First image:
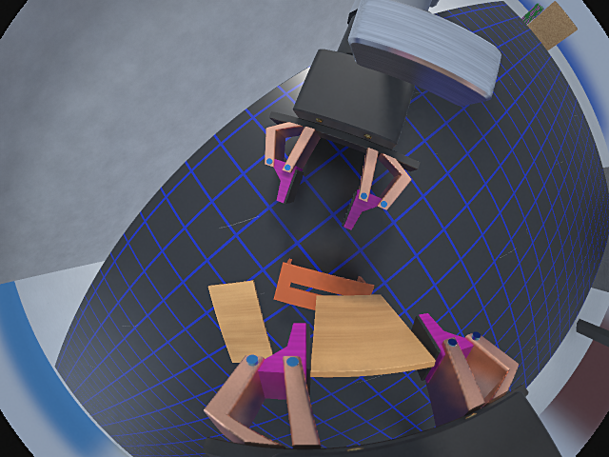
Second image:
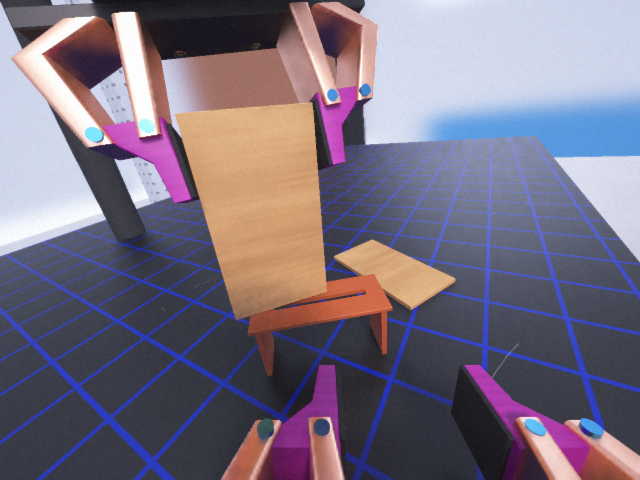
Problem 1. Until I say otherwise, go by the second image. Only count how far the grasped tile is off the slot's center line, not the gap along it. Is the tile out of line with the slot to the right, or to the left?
left
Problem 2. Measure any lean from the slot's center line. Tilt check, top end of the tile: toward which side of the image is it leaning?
Right
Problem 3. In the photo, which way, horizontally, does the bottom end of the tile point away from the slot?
Left
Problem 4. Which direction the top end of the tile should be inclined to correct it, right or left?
It should be inclined to the left.
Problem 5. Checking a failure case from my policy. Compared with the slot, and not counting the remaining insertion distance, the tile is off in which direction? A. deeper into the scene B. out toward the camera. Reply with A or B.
B
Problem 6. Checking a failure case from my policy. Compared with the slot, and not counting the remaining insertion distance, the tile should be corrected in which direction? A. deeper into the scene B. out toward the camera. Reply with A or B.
A
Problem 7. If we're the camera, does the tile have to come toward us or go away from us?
away from us
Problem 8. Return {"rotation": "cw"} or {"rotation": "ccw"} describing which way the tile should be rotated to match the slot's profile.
{"rotation": "cw"}
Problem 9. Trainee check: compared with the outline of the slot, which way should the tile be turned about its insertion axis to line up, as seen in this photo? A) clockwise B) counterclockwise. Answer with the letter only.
A
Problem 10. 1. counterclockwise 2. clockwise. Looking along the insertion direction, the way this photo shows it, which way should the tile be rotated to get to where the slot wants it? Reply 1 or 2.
2
